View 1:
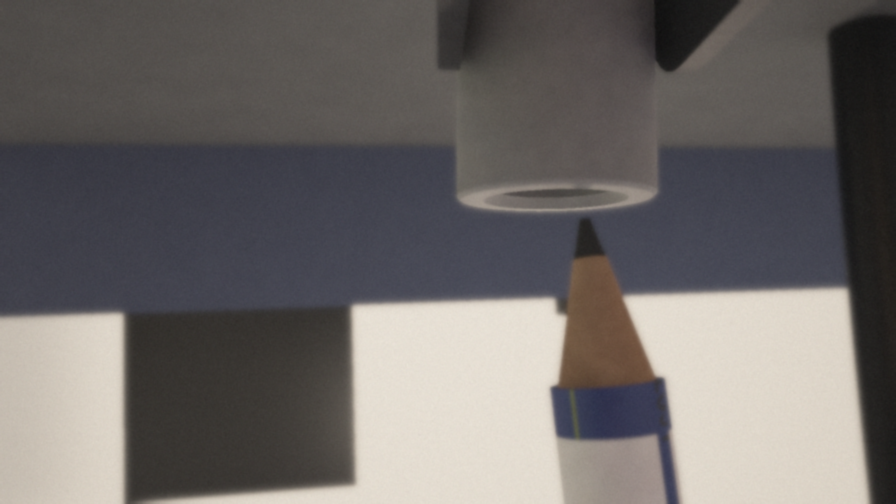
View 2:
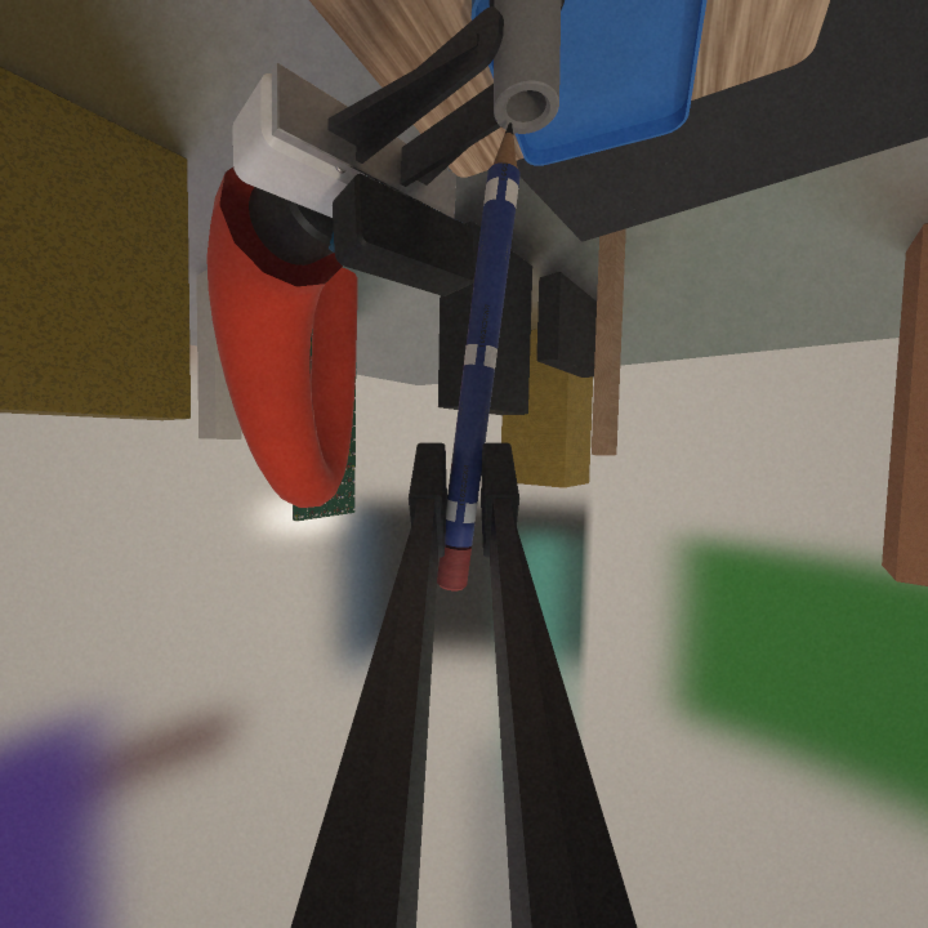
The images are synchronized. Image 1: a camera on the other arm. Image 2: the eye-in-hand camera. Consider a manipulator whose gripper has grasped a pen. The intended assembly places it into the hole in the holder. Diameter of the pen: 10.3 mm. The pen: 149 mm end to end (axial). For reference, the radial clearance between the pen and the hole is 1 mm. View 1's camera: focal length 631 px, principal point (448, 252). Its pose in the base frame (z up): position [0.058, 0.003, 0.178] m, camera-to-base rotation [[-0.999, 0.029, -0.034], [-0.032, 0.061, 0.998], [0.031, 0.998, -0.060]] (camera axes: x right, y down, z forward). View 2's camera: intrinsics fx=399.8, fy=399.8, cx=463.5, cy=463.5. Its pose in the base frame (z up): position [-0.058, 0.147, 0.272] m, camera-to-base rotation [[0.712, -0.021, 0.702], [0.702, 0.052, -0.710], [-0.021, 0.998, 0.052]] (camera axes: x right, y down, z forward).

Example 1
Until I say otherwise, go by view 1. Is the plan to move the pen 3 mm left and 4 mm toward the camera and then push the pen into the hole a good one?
No. That move goes the wrong way. Swing the pen's rear end 6° left and 3° away from the camera, pivoting on its leading end. Shift the pen 3 mm left and 4 mm away from the camera. Then guide it straight in.
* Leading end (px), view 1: (584, 218)
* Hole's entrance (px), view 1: (554, 200)
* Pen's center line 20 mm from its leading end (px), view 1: (613, 436)
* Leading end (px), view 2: (510, 123)
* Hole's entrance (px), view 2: (526, 110)
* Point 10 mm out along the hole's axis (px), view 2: (525, 144)
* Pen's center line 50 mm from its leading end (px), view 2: (489, 286)
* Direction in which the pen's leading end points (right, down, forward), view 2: [0.13, -0.99, -0.06]
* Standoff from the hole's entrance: 2 mm
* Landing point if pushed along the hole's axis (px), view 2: (510, 115)
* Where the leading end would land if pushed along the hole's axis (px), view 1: (584, 193)
